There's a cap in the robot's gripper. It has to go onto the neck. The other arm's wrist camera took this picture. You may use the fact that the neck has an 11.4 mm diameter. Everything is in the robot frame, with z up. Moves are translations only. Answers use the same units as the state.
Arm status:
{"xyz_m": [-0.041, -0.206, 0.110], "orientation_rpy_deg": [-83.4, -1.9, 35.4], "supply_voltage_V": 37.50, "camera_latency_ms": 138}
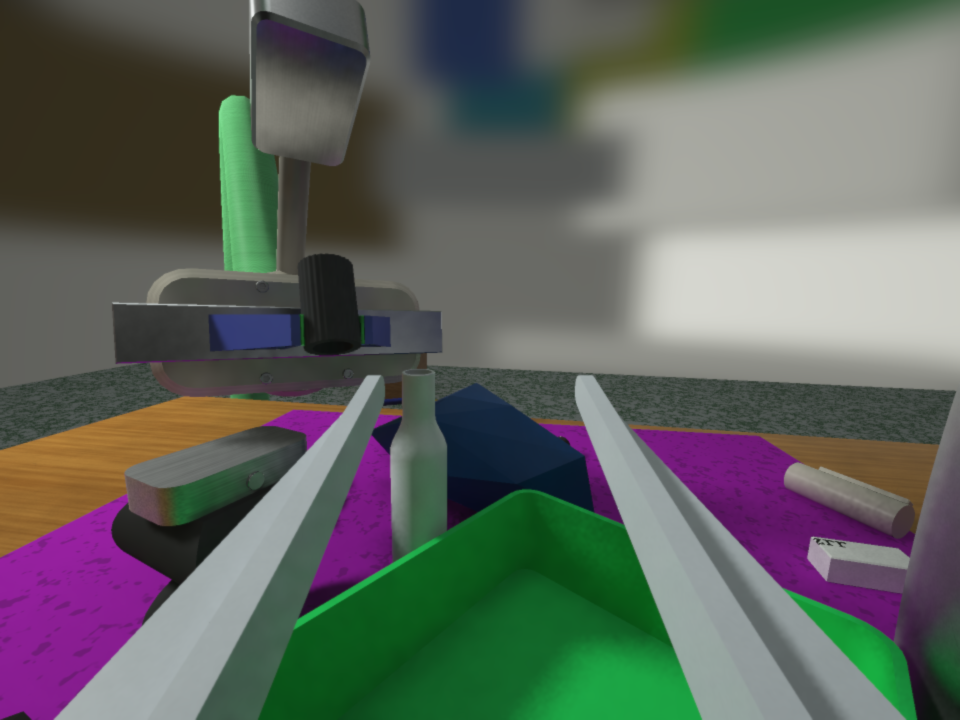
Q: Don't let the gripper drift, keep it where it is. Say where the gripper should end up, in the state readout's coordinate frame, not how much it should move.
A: [-0.041, -0.206, 0.110]
